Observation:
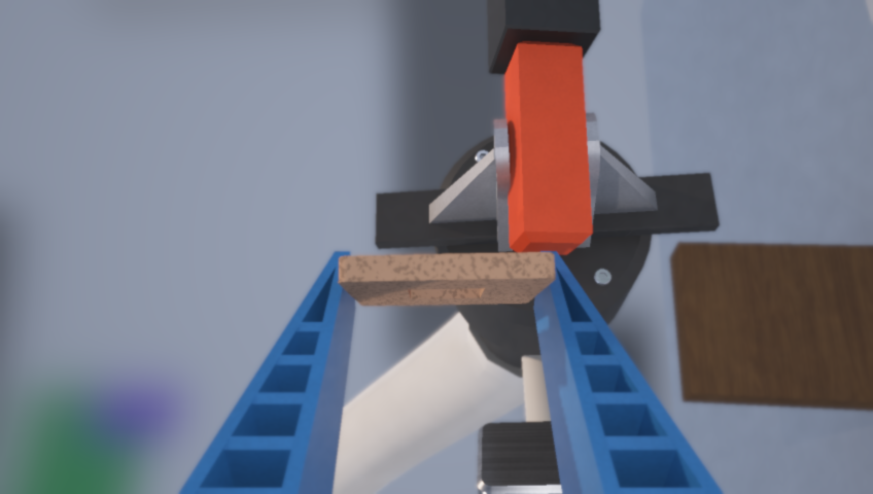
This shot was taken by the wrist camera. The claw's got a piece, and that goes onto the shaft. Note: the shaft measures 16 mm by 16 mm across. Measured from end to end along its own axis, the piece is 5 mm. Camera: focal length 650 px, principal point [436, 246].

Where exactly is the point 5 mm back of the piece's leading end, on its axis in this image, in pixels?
[445, 293]
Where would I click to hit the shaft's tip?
[549, 248]
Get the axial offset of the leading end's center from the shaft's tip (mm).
7
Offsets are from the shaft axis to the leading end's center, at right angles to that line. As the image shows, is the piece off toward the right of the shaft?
No
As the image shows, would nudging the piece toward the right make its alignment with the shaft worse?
No
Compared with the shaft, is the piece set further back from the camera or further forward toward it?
Further forward
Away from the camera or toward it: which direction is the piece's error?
Toward the camera.
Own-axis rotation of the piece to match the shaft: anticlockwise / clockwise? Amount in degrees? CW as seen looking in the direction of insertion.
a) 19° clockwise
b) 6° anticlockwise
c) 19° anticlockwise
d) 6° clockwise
d
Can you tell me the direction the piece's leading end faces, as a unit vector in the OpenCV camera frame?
[-0.02, -0.98, 0.20]
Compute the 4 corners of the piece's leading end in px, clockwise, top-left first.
[337, 255], [555, 251], [526, 283], [361, 286]
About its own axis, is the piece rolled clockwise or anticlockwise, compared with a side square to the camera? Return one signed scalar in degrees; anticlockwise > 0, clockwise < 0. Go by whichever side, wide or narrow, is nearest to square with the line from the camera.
-1
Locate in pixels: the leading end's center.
[445, 271]
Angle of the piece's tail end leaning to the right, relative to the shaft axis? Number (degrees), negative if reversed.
1
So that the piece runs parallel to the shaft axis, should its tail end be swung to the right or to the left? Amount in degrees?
1° left
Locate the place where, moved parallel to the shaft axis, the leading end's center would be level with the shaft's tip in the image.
[445, 244]
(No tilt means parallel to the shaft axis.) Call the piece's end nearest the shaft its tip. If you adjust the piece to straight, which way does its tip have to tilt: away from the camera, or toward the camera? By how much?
Away from the camera, 2 degrees
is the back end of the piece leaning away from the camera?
yes
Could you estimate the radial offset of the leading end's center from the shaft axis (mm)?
25
